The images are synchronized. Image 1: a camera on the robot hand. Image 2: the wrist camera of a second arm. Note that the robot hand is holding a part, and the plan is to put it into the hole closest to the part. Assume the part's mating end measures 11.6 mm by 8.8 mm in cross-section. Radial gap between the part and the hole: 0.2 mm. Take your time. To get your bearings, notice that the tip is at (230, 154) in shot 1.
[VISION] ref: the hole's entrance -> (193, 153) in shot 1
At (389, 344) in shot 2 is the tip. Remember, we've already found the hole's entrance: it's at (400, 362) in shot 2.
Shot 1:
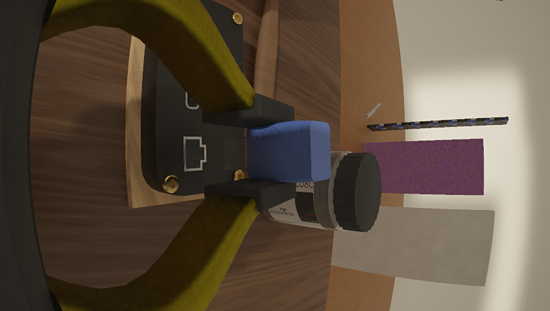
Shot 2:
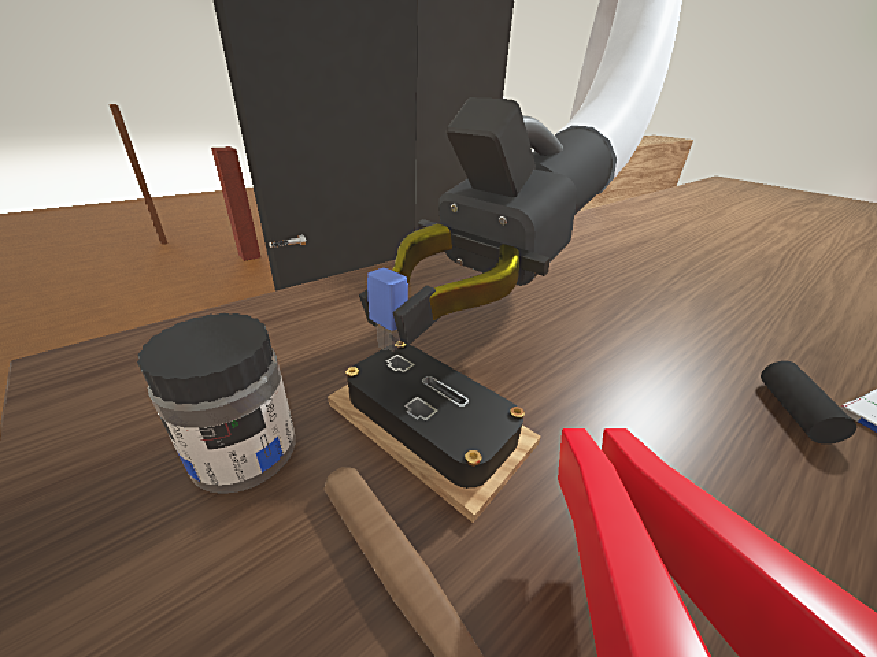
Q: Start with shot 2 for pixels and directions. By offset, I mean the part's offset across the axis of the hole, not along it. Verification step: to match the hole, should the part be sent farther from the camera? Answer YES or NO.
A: YES
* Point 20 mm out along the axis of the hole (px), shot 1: (223, 152)
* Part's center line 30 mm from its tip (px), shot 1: (293, 151)
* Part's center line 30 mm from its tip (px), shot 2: (387, 294)
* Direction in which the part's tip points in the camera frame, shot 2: [-0.04, 0.84, 0.54]
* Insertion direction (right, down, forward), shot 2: [-0.04, 0.84, 0.54]
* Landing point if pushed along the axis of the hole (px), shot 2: (390, 368)
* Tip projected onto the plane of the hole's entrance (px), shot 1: (206, 154)

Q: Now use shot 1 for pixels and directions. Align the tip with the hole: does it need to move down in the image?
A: No
